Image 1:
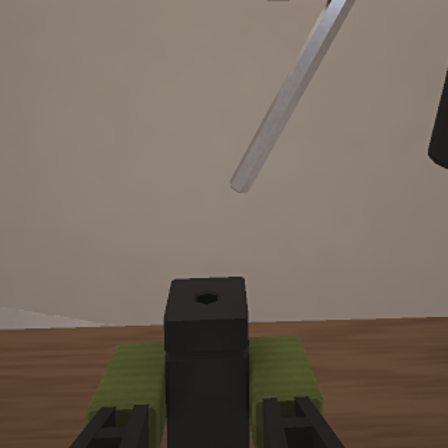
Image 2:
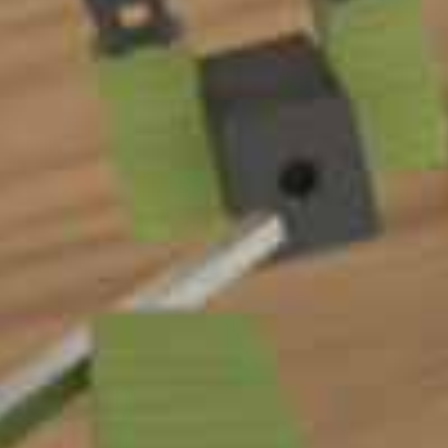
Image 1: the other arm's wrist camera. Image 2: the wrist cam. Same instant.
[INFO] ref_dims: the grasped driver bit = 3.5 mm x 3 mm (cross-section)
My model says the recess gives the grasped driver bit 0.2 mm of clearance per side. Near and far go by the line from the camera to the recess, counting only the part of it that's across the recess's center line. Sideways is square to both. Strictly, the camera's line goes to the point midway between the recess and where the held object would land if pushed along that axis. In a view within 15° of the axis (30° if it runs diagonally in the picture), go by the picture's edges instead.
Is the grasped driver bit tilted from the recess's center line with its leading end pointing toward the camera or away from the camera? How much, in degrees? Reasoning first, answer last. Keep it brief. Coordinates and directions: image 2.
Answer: Leading end at [264, 230]
30 mm back along its center line: [95, 353]
If it were straight, that would be at [336, 428]
The difference has a component of 136.5 px toward the camera
At about 16.29 px/mm, that's 136.5 / 16.29 = 8.4 mm
Its back end leans asin(8.4 / 30) = 16° that way, so its leading end points away from the camera
Answer: away, 16 deg

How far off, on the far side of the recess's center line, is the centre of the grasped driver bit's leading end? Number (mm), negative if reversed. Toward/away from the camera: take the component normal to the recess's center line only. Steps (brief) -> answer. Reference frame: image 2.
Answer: Image 2: leading end at [264, 230], recess at [299, 180]
Image 1: leading end at [238, 187], recess at [207, 296]
Let g be the gap along the axis, d the offset away from image 2's camera, and s the offset to the right in image 2
s ≈ -4.5 mm
In image 2 it looks 2.2 mm out along the axis: 0.37 g + 0.93 d + 0.04 s = 2.2
In image 1 it looks 15.6 mm out along the axis: 0.88 g + 0.47 d - 0.06 s = 15.6
Solving: g = 20.4 mm, d = -5.6 mm
Answer: -5.6

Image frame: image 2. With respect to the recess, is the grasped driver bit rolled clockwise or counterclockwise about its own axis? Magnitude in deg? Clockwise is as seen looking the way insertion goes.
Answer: Unclear from this view: probably between 8 deg clockwise and 21 deg counterclockwise. A closer look or another angle would help.

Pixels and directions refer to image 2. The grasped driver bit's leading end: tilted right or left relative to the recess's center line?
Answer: right

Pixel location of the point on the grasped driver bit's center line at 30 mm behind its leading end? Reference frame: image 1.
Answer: [333, 15]

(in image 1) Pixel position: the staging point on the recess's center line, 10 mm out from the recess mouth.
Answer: [206, 240]

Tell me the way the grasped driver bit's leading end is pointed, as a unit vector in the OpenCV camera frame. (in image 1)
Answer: [-0.45, 0.85, 0.27]

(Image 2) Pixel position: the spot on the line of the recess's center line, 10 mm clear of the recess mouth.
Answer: [318, 222]

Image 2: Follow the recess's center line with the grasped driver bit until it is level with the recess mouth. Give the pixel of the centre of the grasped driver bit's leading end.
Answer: [233, 144]

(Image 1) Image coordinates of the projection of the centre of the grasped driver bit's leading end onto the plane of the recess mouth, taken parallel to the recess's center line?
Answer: [239, 310]
